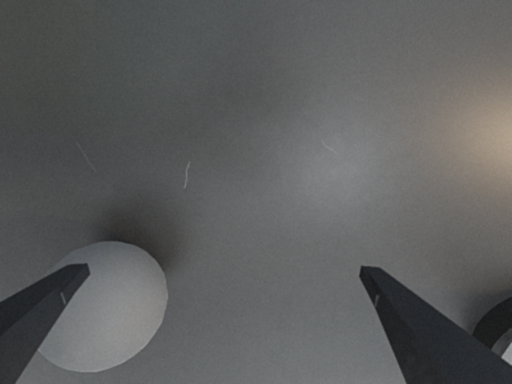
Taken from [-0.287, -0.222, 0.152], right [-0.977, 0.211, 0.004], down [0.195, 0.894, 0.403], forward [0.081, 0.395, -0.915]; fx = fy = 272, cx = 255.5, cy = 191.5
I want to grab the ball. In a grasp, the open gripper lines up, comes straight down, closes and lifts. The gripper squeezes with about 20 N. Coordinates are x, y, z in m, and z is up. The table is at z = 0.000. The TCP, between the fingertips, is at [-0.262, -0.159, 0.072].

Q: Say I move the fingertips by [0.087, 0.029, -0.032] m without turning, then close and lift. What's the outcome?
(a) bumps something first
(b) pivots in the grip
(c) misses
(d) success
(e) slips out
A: d

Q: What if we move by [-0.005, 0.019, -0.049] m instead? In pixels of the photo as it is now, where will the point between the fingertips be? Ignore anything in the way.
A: [251, 236]

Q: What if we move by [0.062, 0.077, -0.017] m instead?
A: [156, 376]

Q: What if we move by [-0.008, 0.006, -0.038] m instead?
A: [250, 225]
